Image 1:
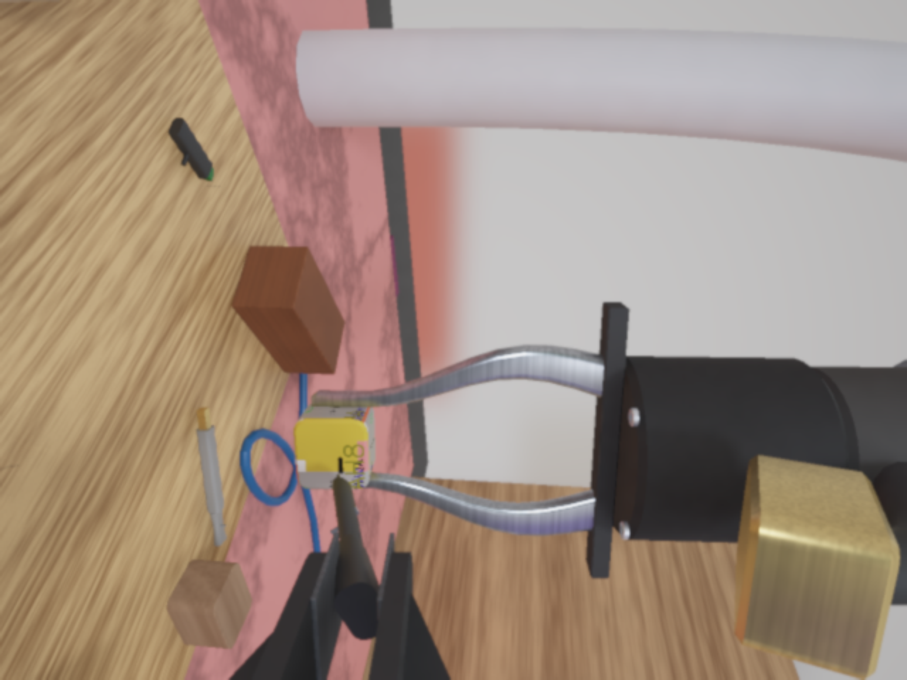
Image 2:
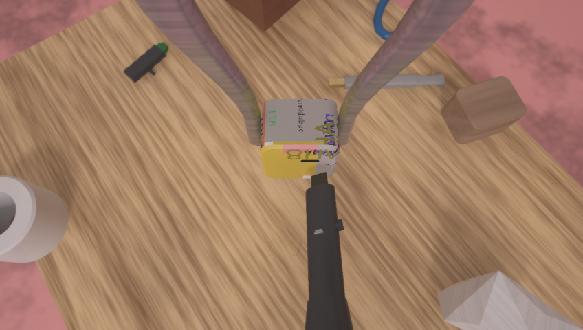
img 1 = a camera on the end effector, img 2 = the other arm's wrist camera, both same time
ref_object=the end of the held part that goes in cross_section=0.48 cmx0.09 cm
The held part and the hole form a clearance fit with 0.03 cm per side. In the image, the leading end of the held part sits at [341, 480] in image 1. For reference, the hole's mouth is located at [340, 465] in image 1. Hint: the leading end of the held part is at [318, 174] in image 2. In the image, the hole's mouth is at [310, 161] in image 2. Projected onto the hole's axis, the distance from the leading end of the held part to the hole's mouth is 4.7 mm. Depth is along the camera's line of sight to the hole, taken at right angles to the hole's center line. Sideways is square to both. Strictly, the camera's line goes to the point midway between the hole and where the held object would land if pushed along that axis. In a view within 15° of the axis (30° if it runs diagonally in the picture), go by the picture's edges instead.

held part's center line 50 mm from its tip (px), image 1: [359, 589]
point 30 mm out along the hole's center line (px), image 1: [317, 520]
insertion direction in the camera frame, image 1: [0.00, -0.25, 0.97]
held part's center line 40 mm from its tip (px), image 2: [328, 323]
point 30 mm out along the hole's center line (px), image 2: [312, 267]
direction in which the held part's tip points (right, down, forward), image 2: [0.00, -0.76, 0.65]
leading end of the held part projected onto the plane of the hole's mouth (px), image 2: [318, 159]
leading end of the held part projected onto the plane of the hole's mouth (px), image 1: [344, 472]
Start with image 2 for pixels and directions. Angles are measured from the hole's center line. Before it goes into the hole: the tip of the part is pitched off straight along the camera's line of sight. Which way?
Away from the lens
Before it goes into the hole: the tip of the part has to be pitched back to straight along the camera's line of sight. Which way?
Toward the lens
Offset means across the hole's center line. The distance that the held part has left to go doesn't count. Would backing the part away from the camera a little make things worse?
No
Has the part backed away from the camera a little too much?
No
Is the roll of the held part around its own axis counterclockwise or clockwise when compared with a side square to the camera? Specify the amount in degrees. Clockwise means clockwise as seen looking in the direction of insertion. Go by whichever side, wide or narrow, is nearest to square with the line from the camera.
Unclear from this view: probably between 15.0 degrees counterclockwise and 42.0 degrees counterclockwise. I'd look again from closer, or from another side.
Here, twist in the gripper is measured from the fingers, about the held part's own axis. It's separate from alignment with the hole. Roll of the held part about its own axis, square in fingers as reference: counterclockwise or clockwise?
counterclockwise
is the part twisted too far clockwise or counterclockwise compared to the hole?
counterclockwise
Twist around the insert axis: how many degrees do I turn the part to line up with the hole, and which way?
24.8°, clockwise
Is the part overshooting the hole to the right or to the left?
right
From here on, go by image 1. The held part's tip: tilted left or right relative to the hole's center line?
left
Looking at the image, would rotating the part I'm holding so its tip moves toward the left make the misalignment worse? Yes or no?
Yes
